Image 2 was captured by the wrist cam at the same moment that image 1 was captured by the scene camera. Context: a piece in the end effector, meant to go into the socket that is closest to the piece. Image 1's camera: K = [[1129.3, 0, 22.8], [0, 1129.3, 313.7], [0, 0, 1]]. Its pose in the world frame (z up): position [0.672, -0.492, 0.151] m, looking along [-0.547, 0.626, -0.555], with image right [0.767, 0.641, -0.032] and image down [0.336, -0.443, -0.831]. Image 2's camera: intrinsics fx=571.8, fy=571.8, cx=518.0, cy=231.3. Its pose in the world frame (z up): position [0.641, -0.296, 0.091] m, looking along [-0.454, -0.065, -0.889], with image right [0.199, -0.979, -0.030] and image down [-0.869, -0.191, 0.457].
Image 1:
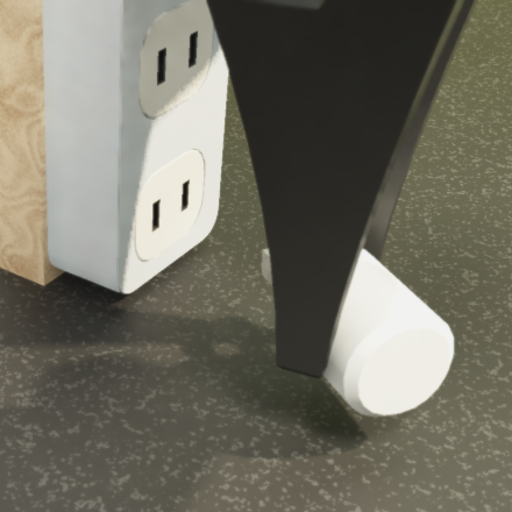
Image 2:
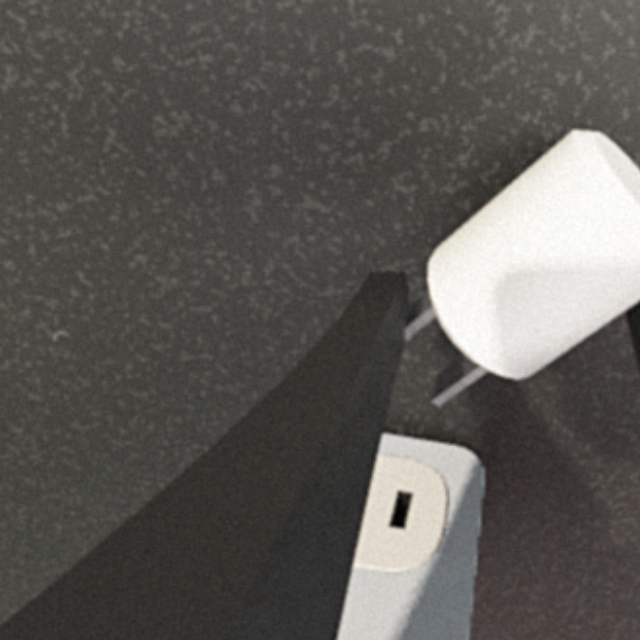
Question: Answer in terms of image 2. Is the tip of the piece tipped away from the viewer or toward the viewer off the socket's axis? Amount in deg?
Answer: Away, 7°
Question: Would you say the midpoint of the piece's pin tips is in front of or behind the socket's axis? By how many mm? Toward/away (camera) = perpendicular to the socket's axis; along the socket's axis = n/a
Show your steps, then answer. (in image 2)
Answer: Image 2: tip at [407, 369], socket at [368, 503]
Image 1: tip at [290, 255], socket at [170, 205]
Let g be the gap along the axis, d the offset away from image 2's camera, and s the offset to the right in image 2
s ≈ 3.7 mm
In image 2 it looks 19.8 mm out along the axis: 0.59 g + 0.81 d - 0.02 s = 19.8
In image 1 it looks 28.9 mm out along the axis: 0.88 g + 0.3 d - 0.36 s = 28.9
Solving: g = 34.6 mm, d = -0.6 mm
=> In front, 0.6 mm
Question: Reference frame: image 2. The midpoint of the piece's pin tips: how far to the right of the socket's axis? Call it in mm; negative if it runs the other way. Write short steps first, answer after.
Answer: Tip at [407, 369], socket at [368, 503]
Gap along the axis ≈ 34.5 mm
Pushed straight in, it lands at [387, 507]
Its miss has a component of 19.7 px to the right
Scale that way ≈ 5.37 px/mm
Offset = 19.7 / 5.37 = 3.7 mm
=> +3.7
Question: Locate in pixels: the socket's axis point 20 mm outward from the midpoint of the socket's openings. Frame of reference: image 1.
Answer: [242, 229]
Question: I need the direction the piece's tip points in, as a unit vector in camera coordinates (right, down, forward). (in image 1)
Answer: [-0.26, -0.51, 0.82]
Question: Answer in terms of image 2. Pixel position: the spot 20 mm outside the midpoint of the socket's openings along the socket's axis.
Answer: [377, 428]
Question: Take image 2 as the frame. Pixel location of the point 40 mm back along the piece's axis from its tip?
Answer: [597, 222]
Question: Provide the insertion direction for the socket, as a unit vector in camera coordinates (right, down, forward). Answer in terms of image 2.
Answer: [-0.20, 0.87, 0.45]
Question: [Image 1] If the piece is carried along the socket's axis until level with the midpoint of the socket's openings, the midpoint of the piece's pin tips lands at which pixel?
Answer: [162, 211]
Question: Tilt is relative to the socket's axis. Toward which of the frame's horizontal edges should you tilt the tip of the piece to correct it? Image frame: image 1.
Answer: Toward the bottom edge
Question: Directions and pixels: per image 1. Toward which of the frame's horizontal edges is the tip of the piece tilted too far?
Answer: Toward the top edge
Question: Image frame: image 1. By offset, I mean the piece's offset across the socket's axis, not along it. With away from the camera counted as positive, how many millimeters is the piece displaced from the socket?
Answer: -3.2 mm
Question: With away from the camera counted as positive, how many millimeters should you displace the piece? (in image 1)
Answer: 3.2 mm
